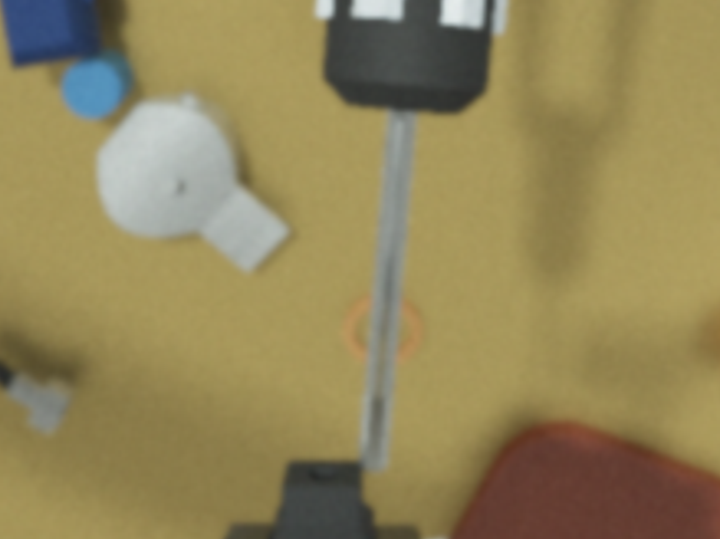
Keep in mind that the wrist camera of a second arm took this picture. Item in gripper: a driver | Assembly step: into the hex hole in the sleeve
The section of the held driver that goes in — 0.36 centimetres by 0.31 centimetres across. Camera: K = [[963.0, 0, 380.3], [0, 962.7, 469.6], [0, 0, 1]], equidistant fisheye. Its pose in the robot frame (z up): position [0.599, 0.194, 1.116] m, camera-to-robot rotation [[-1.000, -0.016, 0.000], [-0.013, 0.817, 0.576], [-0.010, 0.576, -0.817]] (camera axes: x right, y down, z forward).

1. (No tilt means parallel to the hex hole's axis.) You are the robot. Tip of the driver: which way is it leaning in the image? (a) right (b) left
b
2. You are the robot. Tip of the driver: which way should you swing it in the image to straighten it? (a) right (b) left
a
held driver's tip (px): (372, 467)
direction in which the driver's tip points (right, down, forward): [-0.08, 0.92, 0.39]
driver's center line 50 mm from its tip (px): (406, 61)
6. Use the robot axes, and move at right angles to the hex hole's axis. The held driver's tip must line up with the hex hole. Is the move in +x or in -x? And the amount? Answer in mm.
+x, 6 mm
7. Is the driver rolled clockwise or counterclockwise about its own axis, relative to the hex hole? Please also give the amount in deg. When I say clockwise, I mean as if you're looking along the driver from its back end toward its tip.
Hard to tell from this view: probably between 42° clockwise and 12° counterclockwise. I'd look again from closer, or from another side.
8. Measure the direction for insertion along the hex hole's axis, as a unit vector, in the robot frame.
[0.00, 0.97, 0.23]
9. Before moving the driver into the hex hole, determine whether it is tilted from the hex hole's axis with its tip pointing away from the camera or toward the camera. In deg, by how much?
away, 1°
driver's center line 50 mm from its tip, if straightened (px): (378, 60)
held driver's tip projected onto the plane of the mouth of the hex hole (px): (372, 469)
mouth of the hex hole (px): (323, 472)
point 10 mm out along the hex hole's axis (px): (323, 396)
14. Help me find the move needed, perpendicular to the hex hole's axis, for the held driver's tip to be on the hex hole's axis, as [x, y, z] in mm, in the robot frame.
[6.1, -0.3, 1.4]
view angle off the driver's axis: 67°
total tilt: 4°
